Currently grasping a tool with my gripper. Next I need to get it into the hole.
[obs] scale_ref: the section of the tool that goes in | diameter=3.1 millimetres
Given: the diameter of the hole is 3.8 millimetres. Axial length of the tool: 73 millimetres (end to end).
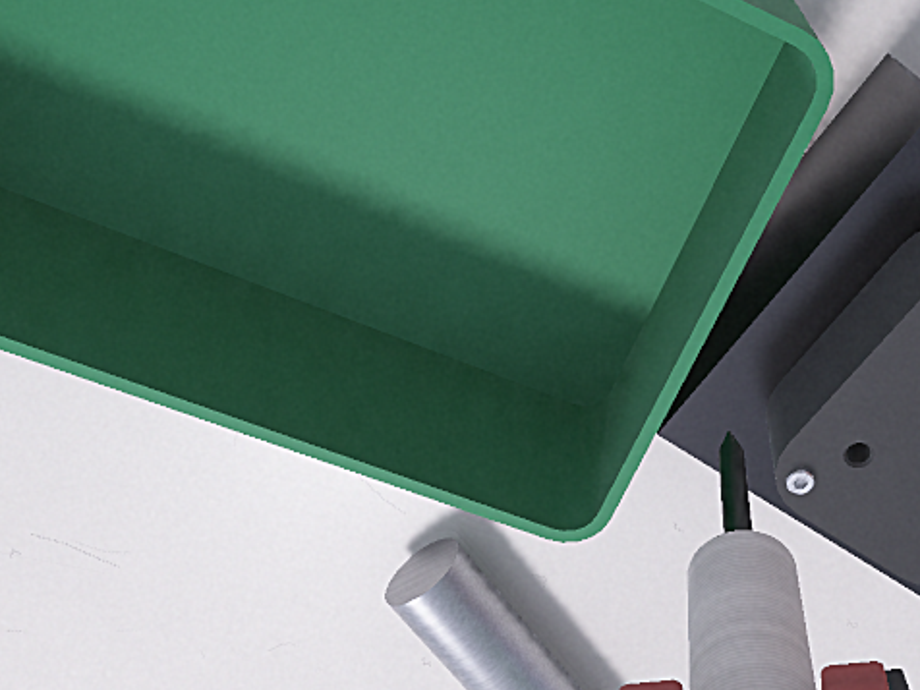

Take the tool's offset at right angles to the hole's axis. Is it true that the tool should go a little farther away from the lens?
Yes

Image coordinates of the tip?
(729, 432)

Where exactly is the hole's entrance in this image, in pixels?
(858, 454)

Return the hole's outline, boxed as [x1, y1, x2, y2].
[846, 444, 871, 465]

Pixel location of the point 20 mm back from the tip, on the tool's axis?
(738, 535)

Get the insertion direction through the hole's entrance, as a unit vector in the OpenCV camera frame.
[-0.04, -0.42, 0.91]

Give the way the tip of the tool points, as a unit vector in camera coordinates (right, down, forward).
[-0.04, -0.42, 0.91]

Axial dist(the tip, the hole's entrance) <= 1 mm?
No

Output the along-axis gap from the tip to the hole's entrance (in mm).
27

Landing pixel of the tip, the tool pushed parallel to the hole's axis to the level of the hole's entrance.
(719, 331)

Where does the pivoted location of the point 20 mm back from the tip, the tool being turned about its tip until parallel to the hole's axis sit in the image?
(738, 535)
